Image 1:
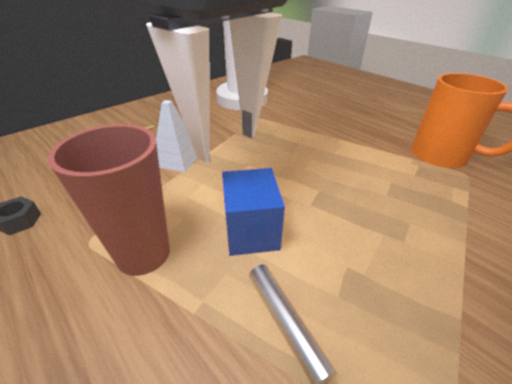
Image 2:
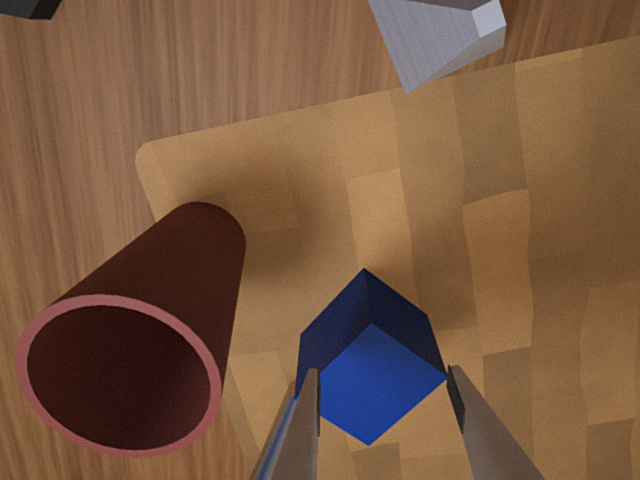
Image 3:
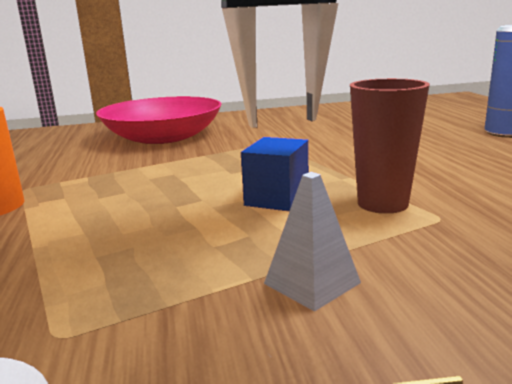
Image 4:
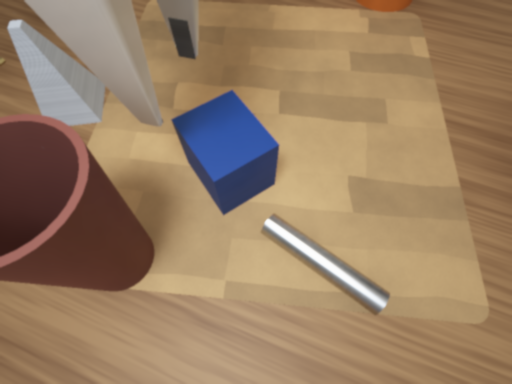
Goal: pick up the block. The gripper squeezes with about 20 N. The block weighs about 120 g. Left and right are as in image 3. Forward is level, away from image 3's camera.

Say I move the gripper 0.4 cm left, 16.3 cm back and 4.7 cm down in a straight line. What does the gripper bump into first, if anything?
The pyramid
